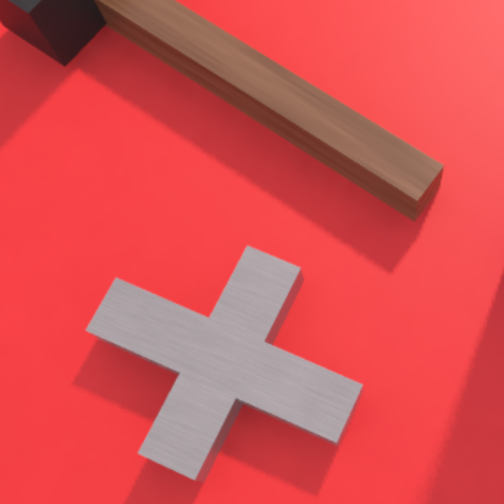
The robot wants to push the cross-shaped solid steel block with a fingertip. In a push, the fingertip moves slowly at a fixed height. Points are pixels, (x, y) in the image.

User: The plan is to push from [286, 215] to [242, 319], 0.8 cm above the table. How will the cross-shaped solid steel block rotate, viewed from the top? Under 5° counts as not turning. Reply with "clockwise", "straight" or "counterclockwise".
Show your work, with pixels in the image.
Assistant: In the image, it goes mostly down.
The center of mass is at [226, 361].
The push's line passes through the center of mass.
Pushing down, through the center of mass, slides it with almost no turn.
Answer: straight
